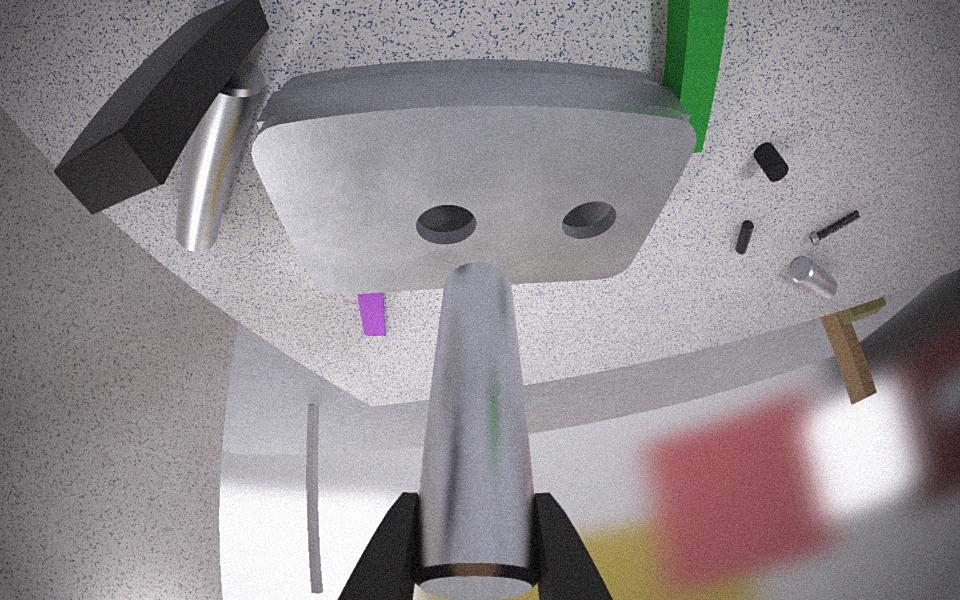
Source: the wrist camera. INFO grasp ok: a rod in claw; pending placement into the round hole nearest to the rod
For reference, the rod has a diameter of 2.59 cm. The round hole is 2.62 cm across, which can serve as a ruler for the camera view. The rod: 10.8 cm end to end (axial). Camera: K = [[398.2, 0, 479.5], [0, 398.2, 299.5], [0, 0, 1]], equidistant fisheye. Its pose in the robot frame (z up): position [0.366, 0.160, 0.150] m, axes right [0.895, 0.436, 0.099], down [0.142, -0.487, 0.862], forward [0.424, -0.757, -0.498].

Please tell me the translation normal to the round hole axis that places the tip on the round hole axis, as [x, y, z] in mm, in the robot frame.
[-9.1, -5.1, 0.0]
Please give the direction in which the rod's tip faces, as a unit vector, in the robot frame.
[0.27, -0.35, -0.90]
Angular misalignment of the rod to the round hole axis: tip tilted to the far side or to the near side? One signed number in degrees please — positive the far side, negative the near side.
26
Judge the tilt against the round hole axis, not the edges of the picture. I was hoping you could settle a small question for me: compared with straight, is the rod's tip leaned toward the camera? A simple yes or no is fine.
No
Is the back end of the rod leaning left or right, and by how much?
Left, 5°
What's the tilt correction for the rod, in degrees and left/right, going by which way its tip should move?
5° left
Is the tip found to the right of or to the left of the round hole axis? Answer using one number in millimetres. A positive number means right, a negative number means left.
10.4
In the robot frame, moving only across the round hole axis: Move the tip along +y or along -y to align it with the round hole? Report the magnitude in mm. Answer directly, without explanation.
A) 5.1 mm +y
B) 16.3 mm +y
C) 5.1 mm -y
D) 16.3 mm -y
C
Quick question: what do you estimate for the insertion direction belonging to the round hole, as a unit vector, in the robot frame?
[0.00, 0.00, -1.00]
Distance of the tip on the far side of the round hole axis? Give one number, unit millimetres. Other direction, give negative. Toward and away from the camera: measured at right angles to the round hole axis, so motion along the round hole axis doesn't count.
-0.4
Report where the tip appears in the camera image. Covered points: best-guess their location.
[477, 289]
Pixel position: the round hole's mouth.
[446, 225]
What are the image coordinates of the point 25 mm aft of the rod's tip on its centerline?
[477, 330]
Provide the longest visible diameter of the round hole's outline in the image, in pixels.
60
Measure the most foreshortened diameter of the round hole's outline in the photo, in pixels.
39
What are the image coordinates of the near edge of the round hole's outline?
[443, 204]
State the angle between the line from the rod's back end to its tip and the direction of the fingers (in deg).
17
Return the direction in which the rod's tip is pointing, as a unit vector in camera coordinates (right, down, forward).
[0.00, -0.57, 0.82]
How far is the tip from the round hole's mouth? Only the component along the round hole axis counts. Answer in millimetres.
33.6 mm
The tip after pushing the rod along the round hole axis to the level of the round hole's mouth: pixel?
[470, 222]
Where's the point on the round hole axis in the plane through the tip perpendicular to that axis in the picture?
[450, 292]
